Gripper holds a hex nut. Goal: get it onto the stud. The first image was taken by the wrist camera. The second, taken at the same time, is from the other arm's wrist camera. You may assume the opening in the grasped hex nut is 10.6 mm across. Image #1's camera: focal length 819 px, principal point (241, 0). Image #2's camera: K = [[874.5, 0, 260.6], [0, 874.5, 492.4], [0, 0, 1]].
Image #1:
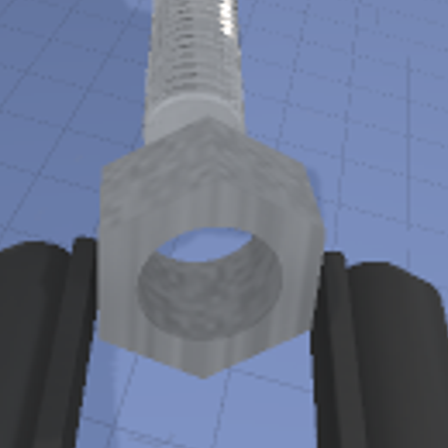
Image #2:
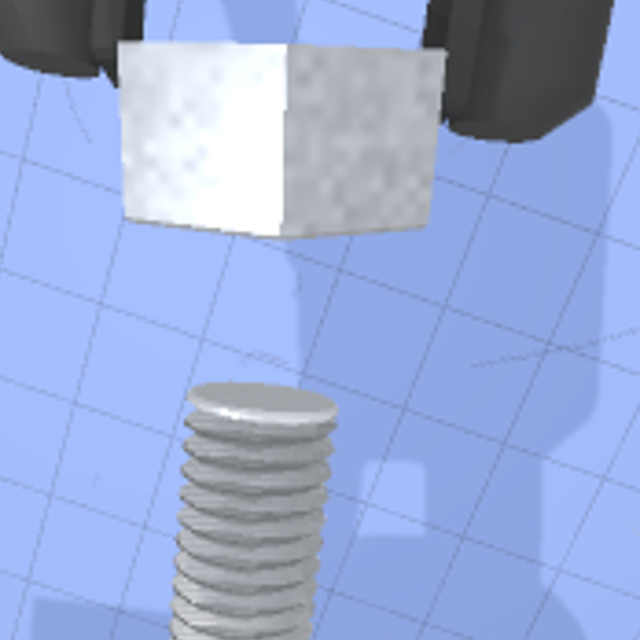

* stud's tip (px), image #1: (194, 135)
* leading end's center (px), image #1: (200, 210)
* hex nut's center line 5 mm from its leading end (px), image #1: (206, 252)
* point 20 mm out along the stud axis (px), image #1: (192, 319)
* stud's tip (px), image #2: (263, 396)
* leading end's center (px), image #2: (274, 213)
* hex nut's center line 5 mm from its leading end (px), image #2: (277, 119)
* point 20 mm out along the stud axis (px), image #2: (298, 48)
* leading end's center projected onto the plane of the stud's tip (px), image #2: (256, 401)
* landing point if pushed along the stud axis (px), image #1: (200, 121)
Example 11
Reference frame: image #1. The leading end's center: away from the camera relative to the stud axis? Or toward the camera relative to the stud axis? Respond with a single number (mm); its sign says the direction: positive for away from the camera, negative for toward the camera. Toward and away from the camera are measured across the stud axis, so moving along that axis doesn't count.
-2
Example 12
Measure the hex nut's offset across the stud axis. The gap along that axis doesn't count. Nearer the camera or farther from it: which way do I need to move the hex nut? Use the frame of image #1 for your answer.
Farther from it.
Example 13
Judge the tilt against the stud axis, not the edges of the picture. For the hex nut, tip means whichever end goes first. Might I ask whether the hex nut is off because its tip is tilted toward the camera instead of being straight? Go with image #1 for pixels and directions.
No
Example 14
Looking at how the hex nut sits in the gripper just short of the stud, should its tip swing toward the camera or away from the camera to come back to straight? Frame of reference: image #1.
Its tip should swing 8° toward the camera.
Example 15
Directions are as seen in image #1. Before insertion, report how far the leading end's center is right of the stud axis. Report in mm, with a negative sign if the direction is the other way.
+1
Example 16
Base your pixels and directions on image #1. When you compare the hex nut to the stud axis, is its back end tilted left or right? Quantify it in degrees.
right, 5°
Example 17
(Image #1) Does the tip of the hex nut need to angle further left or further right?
Further right
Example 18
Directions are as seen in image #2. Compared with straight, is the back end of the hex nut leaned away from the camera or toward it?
Toward the camera
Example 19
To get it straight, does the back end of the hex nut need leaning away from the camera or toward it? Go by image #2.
Away from the camera
